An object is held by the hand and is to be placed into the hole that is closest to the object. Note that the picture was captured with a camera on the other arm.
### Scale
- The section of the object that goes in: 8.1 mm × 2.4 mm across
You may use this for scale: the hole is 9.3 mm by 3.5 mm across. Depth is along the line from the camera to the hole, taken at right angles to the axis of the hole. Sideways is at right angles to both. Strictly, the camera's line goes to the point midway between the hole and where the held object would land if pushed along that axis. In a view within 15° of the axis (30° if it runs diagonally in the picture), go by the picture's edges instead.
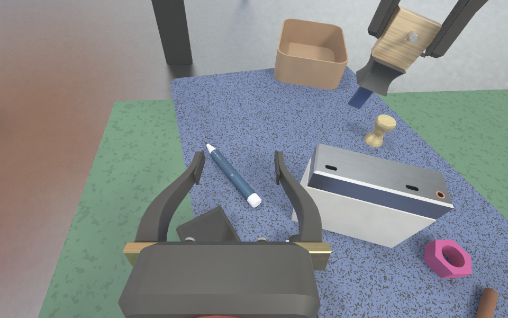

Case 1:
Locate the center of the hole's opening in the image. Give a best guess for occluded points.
(331, 167)

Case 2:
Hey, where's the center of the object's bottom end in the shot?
(353, 105)

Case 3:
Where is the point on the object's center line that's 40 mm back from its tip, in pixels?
(406, 36)

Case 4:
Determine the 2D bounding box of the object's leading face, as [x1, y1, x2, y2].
[348, 102, 359, 109]

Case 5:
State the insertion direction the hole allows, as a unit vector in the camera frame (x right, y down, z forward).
[-0.08, 0.62, 0.78]

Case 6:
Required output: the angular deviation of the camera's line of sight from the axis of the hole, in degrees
43°

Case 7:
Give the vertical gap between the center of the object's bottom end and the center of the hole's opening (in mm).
62.1 mm

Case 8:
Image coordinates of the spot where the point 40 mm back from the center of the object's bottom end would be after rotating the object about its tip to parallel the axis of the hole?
(390, 33)

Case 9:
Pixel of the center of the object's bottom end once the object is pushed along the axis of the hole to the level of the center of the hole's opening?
(322, 169)

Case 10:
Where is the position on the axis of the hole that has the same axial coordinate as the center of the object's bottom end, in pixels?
(365, 104)

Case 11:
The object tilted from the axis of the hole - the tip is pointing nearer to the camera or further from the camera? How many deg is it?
Nearer, 6°

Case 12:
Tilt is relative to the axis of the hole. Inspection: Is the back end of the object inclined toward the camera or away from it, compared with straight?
The back end is inclined 6° away from the camera.

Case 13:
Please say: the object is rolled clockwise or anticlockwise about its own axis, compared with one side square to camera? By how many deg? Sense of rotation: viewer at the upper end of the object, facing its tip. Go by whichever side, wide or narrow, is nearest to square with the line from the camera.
Hard to tell from this view: somewhere between 3° anticlockwise and 34° anticlockwise. I'd look again from closer, or from another side.

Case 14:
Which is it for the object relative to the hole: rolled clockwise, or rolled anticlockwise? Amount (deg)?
Hard to tell from this view: somewhere between 22° clockwise and 10° anticlockwise. I'd look again from closer, or from another side.

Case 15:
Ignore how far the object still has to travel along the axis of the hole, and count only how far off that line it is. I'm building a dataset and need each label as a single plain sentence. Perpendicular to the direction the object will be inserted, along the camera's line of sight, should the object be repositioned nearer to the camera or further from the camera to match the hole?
It should be repositioned further from the camera.

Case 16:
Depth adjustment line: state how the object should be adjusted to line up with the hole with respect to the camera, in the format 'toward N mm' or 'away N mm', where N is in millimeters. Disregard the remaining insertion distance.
away 6.0 mm

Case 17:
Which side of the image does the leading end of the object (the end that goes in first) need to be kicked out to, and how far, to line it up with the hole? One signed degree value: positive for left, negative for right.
-10°

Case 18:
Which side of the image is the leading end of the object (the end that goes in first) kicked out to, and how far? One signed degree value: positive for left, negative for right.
10°

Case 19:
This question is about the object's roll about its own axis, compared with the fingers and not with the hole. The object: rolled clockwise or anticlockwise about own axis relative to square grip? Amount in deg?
Can't tell exactly from this view: somewhere between 1° clockwise and 31° anticlockwise. I'd look again from closer, or from another side.

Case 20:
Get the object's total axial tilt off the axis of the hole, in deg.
11°
